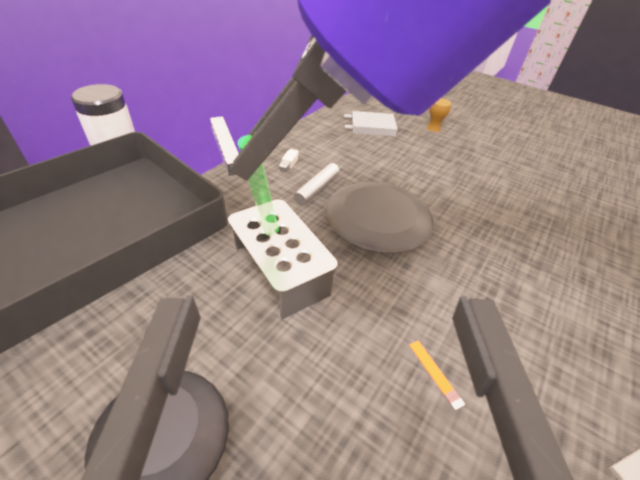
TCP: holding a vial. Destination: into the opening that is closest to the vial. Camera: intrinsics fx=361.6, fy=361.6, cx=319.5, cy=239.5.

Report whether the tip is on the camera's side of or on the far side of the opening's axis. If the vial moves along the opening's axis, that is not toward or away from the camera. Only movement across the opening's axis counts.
Far side
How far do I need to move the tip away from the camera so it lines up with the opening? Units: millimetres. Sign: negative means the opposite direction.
-4
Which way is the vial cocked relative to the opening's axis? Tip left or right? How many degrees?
8 degrees right
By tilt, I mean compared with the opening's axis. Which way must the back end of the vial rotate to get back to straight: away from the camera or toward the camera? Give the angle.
Away from the camera, 10°
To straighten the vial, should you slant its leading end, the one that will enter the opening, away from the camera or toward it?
toward
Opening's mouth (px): [273, 250]
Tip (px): [271, 230]
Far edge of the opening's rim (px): [272, 245]
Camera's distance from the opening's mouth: 26.0 cm
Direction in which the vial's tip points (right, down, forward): [0.05, 0.56, 0.82]
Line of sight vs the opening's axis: 44 degrees
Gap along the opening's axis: 15 mm
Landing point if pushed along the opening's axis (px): [272, 246]
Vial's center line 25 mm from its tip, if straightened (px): [270, 201]
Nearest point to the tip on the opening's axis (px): [272, 234]
